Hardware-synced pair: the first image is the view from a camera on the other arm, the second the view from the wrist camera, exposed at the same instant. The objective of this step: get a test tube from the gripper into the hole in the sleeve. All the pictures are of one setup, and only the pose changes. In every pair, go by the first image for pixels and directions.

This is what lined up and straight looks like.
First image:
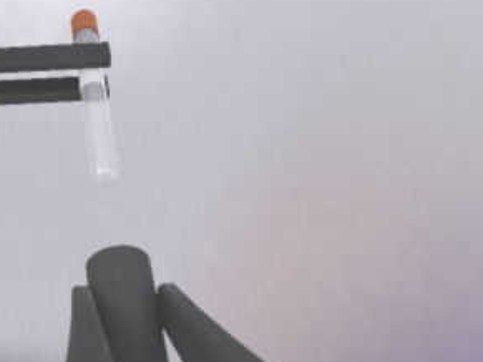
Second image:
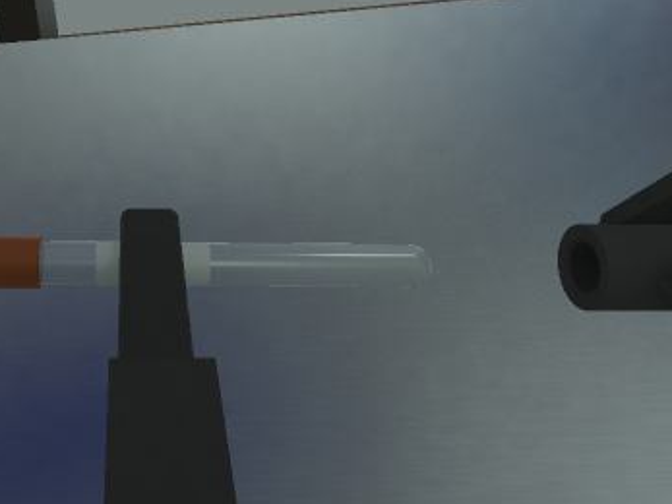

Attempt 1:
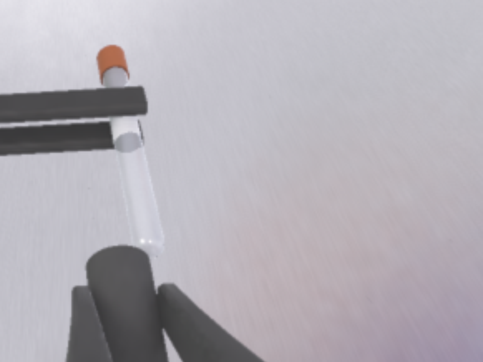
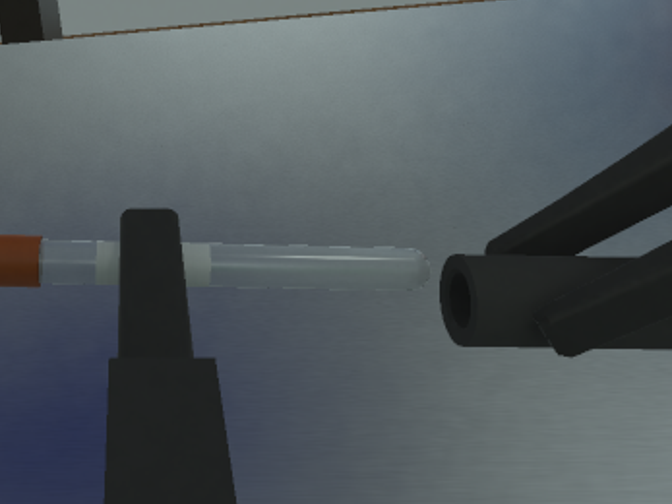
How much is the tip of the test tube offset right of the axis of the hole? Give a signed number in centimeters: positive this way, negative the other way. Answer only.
+0.9
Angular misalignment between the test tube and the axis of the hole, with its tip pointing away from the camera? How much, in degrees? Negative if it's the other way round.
+1.3
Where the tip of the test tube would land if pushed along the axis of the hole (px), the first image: (152, 263)
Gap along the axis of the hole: 0.2 cm

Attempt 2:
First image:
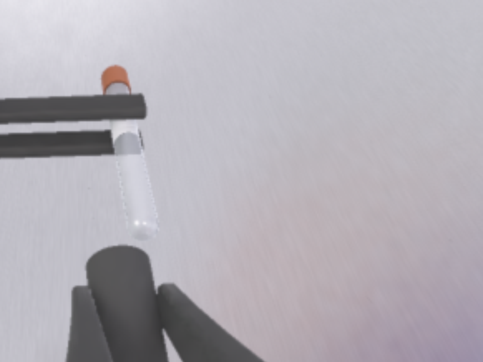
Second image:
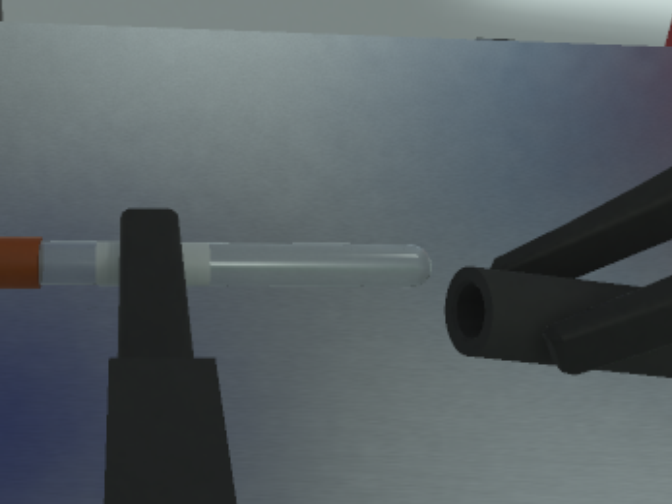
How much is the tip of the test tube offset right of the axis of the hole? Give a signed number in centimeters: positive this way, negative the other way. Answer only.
+0.8
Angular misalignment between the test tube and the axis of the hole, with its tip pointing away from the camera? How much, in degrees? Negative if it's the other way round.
-8.4
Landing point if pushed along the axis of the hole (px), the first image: (148, 254)
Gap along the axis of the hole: 0.6 cm

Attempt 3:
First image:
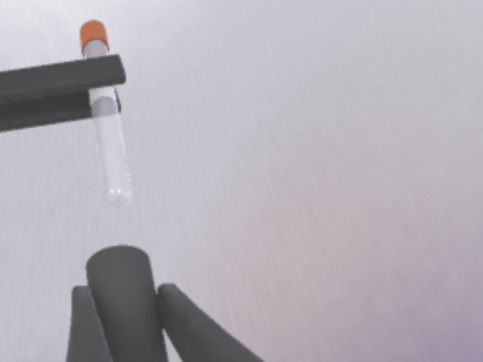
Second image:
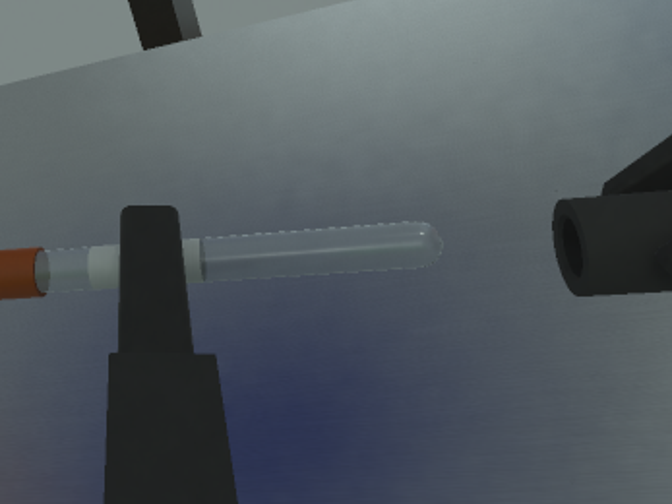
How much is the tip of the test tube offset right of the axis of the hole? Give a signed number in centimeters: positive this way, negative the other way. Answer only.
+0.3
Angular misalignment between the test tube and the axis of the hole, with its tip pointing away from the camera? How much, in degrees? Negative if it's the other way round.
0.0
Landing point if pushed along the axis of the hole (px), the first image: (128, 262)
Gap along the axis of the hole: 2.0 cm
